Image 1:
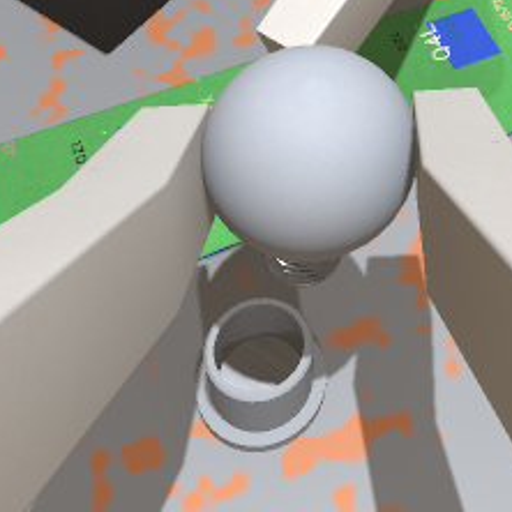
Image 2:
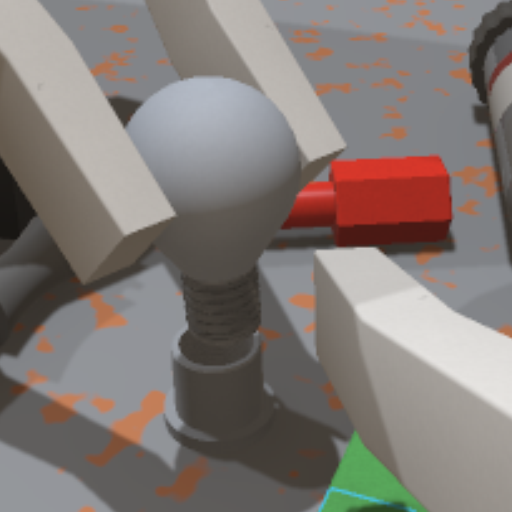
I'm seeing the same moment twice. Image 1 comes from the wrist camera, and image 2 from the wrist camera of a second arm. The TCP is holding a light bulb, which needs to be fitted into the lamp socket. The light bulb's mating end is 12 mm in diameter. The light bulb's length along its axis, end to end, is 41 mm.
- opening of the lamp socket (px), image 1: (259, 346)
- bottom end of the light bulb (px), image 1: (302, 250)
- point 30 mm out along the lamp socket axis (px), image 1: (251, 250)
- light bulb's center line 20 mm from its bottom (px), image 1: (308, 181)
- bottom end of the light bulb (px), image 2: (224, 323)
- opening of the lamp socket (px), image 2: (216, 342)
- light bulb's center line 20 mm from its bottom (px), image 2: (213, 213)
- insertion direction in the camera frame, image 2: [0.03, 0.90, 0.43]
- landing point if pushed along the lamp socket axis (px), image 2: (227, 382)
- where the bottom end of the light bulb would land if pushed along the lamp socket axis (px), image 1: (302, 285)
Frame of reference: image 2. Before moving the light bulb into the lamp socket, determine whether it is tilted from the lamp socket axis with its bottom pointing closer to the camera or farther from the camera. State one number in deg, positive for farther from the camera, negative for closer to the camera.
1
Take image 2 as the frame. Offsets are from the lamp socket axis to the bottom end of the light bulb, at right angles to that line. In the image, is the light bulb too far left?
No
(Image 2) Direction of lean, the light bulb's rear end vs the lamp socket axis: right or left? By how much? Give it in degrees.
3° left
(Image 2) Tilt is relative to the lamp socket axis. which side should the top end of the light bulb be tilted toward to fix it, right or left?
right
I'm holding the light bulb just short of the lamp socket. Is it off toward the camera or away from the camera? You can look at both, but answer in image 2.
It's off toward the camera.
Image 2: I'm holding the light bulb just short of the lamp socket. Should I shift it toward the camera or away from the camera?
I should shift it away from the camera.
